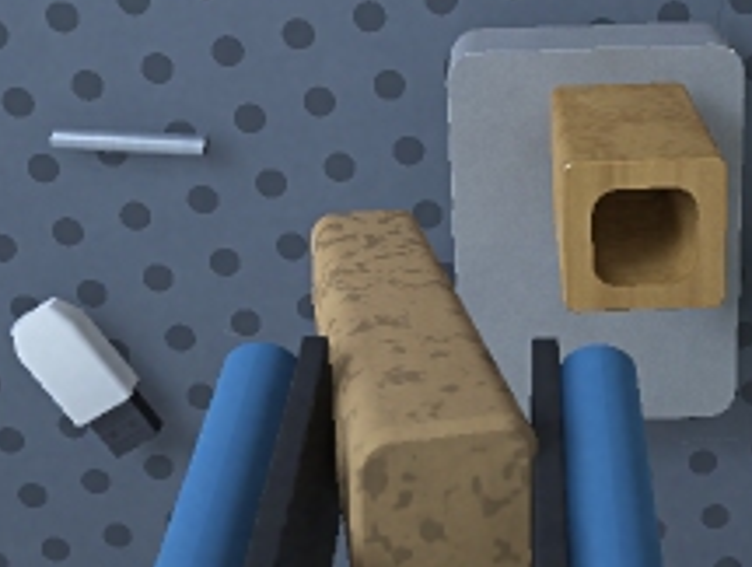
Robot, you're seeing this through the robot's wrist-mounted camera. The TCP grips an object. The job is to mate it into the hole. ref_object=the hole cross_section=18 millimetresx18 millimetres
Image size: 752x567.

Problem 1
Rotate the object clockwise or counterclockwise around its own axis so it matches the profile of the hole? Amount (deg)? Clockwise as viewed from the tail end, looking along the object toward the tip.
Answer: counterclockwise, 2 degrees
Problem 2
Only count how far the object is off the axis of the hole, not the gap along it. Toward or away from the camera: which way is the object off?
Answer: Toward the camera
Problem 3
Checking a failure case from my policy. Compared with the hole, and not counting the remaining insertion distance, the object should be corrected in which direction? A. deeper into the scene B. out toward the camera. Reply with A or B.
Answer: A
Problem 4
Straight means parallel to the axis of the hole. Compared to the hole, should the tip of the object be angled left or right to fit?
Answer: Right.
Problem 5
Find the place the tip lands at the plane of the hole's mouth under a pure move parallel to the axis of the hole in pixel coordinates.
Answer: (386, 179)
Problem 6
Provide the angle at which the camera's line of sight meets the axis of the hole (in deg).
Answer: 28 degrees
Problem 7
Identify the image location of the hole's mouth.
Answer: (645, 237)
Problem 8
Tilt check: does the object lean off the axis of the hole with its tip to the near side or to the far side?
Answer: far side
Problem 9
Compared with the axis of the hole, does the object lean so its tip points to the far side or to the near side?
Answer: far side
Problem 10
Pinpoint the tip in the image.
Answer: (366, 262)
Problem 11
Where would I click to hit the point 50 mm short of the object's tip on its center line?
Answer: (415, 418)
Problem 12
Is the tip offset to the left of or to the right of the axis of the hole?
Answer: left
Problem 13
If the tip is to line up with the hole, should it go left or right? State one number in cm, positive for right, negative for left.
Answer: 4.28
